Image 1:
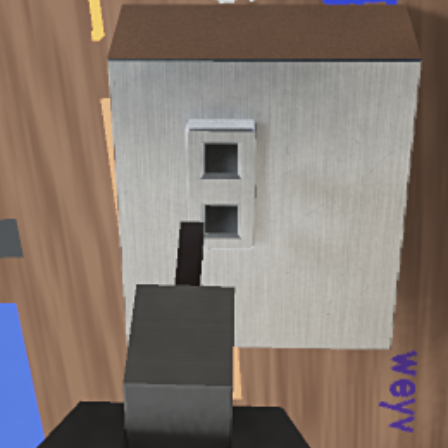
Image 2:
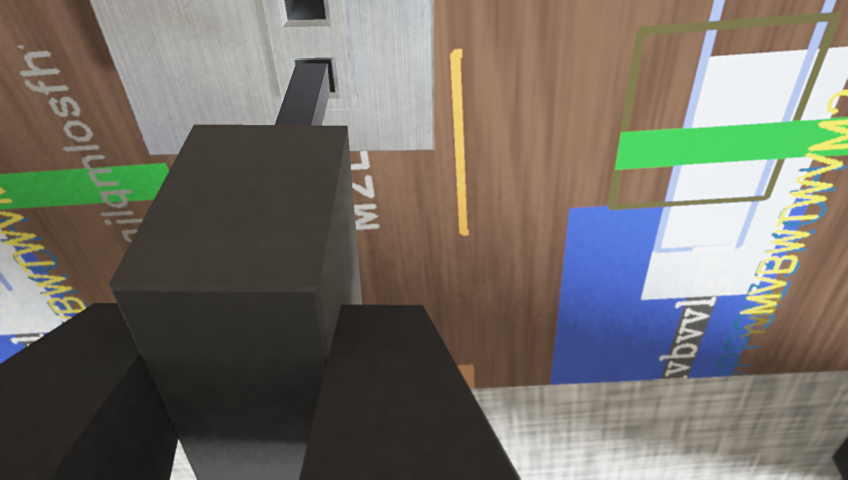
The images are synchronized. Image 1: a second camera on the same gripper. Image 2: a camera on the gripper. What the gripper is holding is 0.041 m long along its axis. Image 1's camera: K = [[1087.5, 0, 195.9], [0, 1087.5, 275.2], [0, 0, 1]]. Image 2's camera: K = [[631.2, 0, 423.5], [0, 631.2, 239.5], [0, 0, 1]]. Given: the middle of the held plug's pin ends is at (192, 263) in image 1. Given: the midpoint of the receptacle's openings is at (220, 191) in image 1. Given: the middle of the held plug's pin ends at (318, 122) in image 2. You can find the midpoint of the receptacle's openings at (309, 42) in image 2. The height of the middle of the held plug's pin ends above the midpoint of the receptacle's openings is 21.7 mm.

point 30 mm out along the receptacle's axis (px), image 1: (215, 294)
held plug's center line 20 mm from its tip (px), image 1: (186, 348)
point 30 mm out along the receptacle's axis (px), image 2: (276, 164)
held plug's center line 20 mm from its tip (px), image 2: (292, 225)
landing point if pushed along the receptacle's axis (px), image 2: (335, 41)
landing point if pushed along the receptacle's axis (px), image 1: (198, 192)

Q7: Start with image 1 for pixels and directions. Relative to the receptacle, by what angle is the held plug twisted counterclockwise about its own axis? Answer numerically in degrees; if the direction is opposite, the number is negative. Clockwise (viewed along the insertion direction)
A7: -1

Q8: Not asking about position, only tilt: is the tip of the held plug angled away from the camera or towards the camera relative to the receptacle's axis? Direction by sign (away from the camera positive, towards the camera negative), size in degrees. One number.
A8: -3

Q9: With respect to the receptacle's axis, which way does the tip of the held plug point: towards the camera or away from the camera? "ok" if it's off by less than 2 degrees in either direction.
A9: towards

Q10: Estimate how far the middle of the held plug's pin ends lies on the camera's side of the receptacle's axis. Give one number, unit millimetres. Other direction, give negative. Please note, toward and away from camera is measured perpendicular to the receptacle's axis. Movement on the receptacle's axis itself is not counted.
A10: -0.4

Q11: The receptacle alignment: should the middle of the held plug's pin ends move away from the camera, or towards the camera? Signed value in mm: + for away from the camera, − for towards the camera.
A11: -0.4

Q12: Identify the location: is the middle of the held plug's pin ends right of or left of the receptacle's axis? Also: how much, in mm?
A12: left, 3.8 mm

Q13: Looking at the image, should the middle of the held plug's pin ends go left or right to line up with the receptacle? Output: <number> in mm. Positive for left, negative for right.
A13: -3.8

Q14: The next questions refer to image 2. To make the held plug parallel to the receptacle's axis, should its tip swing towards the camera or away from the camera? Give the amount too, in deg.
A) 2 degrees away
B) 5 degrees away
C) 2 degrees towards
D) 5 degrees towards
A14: C

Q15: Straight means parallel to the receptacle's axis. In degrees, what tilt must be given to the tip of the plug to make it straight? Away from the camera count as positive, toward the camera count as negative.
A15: -2°
